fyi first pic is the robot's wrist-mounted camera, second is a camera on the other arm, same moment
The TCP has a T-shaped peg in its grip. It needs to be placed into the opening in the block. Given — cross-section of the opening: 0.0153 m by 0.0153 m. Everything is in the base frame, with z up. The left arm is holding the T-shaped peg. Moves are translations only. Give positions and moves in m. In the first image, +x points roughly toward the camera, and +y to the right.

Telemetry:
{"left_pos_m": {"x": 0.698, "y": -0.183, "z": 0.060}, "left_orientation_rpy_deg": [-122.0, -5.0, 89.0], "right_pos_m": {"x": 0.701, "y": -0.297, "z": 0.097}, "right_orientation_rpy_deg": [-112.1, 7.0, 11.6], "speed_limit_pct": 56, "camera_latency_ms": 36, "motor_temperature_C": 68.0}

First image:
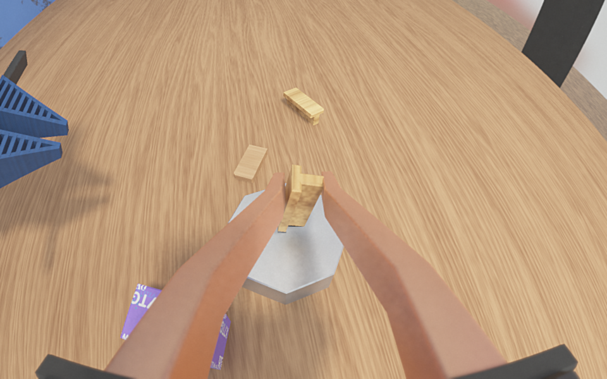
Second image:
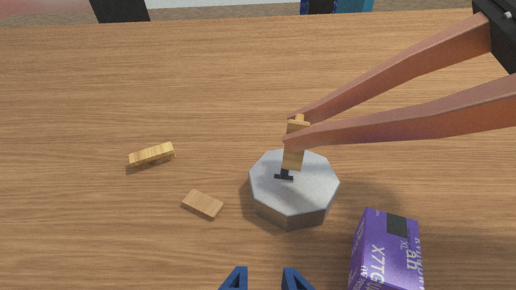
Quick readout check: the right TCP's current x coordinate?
0.701
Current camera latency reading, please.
36 ms
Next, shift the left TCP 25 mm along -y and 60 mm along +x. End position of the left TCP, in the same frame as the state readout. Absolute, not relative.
{"x": 0.758, "y": -0.208, "z": 0.060}
